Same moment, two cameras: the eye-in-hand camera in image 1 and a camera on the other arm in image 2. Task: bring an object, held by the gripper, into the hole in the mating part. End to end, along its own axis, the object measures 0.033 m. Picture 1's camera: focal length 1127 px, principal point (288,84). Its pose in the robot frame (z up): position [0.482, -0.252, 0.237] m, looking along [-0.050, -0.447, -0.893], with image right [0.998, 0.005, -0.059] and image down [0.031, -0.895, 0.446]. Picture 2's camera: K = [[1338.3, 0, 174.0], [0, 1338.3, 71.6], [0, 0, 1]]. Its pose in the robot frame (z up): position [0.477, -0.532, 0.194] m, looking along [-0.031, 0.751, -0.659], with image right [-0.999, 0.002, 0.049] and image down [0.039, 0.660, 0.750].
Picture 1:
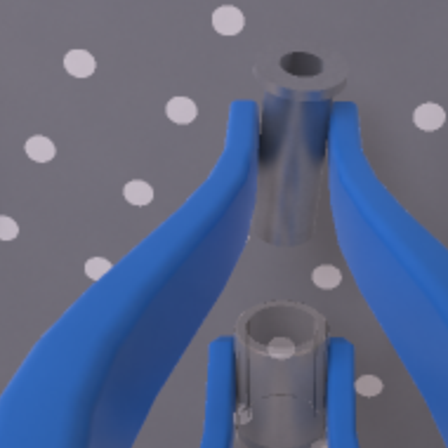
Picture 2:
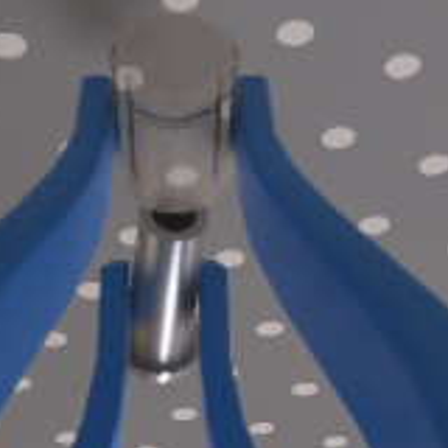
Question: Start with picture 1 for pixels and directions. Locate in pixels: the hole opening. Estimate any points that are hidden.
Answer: (281,326)
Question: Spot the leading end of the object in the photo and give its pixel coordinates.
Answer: (283,225)
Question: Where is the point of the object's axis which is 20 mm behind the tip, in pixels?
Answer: (294,132)
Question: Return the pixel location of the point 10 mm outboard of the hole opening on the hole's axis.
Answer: (282,278)
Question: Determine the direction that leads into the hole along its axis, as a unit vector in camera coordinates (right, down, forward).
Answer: [-0.01, 0.92, 0.40]
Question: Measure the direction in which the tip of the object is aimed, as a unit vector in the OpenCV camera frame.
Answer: [-0.09, 0.83, 0.55]
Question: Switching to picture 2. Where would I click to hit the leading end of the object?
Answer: (173,214)
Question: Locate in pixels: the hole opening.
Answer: (174,165)
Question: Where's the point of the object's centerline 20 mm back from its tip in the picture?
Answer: (163,296)
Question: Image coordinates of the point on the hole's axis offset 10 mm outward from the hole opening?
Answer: (174,203)
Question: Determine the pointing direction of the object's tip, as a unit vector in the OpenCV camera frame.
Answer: [0.09, -0.75, -0.66]
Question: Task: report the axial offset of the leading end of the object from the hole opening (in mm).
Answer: 18.6
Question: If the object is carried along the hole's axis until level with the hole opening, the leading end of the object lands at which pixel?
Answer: (173,145)
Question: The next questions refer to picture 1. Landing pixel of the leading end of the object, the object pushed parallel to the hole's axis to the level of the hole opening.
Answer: (282,314)
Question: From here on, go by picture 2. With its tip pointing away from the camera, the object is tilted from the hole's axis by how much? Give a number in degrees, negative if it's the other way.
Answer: 10
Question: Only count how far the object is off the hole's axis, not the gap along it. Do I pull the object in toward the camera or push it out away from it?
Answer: Pull it in toward the camera, 3.5 mm.
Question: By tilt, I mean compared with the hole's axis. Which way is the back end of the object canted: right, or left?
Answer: It's canted left.
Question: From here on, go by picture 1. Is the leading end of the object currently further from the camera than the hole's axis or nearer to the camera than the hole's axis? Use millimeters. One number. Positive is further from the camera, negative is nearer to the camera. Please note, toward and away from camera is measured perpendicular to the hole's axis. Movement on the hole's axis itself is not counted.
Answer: 3.5
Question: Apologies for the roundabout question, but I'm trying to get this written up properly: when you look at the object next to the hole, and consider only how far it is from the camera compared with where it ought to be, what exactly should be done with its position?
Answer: Move it closer to the camera
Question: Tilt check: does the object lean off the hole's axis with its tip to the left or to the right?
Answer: Left
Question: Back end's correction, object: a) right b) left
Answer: b
